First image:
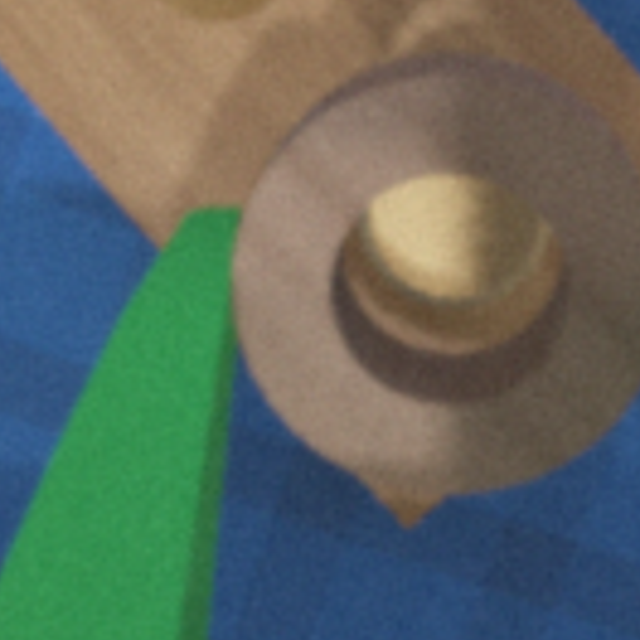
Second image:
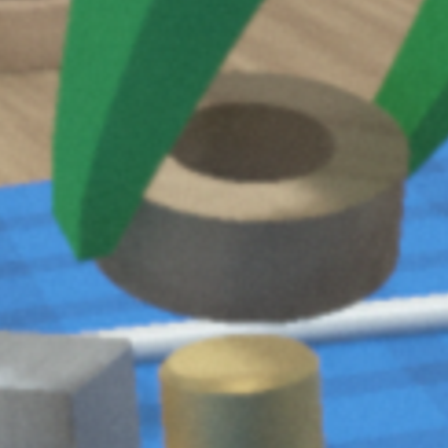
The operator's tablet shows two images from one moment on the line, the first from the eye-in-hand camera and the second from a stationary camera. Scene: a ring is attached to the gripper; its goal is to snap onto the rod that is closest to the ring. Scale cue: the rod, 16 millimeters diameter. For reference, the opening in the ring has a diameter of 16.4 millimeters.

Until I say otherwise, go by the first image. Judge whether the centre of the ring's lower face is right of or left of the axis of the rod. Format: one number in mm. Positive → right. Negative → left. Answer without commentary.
-0.2

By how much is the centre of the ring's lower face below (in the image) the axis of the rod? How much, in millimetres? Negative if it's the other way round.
+2.8

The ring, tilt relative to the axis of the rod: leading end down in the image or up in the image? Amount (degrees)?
14 degrees up

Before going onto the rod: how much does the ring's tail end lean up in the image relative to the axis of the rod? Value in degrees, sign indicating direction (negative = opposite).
-14

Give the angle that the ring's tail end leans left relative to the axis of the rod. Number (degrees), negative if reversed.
+1
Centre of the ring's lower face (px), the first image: (452, 249)
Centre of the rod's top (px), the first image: (455, 212)
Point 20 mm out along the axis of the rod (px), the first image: (455, 212)
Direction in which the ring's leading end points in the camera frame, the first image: [0.01, -0.25, 0.97]
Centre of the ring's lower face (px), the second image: (243, 246)
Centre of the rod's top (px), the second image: (238, 356)
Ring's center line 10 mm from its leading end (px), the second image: (248, 154)
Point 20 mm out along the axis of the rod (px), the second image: (224, 160)
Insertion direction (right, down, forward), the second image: [0.10, 0.92, 0.39]
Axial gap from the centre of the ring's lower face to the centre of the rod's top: 12.0 mm
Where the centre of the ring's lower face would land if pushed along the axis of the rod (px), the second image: (251, 363)
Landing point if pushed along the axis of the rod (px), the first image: (452, 246)
